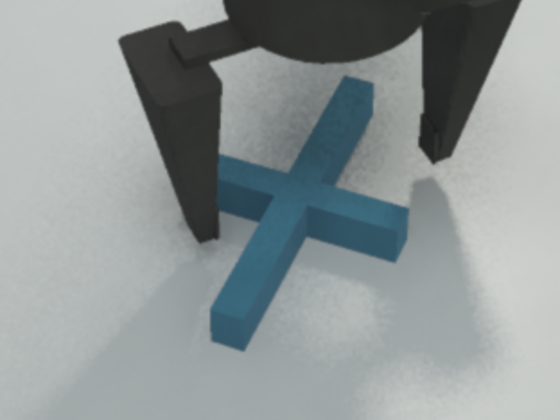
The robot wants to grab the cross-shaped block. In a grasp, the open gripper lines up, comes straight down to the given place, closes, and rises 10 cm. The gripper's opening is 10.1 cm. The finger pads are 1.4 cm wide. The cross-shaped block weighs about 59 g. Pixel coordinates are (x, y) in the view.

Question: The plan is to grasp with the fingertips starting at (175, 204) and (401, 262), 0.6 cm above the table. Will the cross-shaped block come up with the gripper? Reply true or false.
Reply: true
